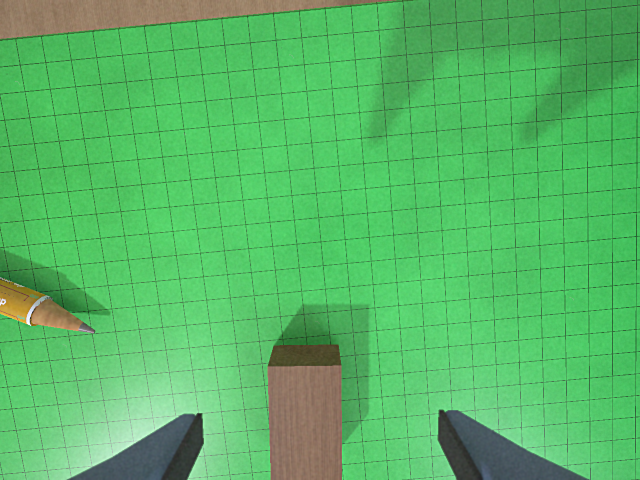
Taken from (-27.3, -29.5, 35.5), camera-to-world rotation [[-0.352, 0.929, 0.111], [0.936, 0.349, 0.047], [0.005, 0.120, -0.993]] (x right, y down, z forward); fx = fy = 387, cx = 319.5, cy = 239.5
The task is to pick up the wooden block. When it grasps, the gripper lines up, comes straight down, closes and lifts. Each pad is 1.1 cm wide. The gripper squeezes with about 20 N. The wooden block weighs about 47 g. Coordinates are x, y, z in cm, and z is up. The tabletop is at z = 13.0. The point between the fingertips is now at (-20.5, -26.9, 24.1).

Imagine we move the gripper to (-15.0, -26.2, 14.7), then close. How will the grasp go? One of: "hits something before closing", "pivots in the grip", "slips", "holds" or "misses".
holds
